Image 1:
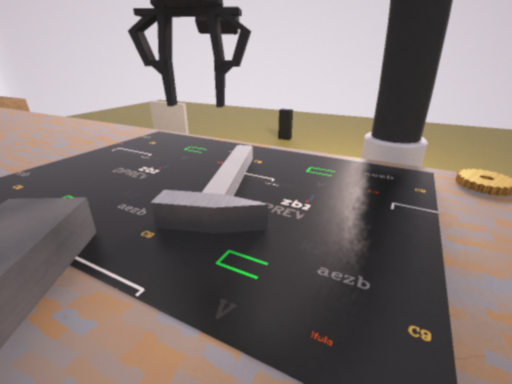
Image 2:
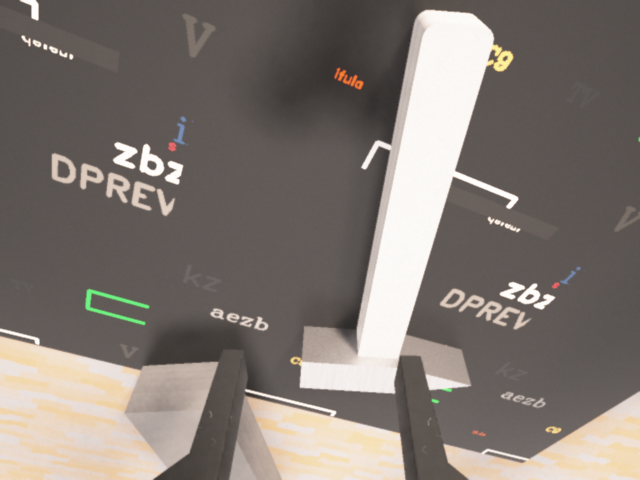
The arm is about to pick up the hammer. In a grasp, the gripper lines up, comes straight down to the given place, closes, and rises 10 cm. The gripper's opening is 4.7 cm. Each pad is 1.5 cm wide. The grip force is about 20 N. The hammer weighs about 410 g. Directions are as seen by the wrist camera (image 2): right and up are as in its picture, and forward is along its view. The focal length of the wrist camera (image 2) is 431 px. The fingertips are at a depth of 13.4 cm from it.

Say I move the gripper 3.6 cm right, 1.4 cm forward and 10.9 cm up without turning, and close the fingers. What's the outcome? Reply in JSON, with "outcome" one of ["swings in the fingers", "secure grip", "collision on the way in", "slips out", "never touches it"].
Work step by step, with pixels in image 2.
Open fingertips: [356, 36] and [493, 40]
Their height above the table: 0.6 cm
Way in: clear.
The fingers overlap it by 1.3 cm from their tips.
Width at the pads: 2.1 cm
Once gripped, the pads press on it head-on.
Weight: about 410 g
Center of mass: [371, 349], 16.7 cm horizontally from the middle of where it's gripped
That's more twist than the pads can resist.
Answer: {"outcome": "swings in the fingers"}

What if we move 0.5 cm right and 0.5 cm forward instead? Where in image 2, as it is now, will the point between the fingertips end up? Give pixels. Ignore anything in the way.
[336, 362]

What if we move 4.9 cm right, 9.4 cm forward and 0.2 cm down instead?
[412, 319]

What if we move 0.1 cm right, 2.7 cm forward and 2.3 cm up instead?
[322, 283]

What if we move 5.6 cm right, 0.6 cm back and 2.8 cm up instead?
[510, 279]

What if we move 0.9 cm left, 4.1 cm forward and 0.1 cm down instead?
[299, 339]

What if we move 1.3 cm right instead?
[362, 367]

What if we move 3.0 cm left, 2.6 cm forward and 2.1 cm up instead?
[240, 290]

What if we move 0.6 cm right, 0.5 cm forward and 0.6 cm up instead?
[340, 345]
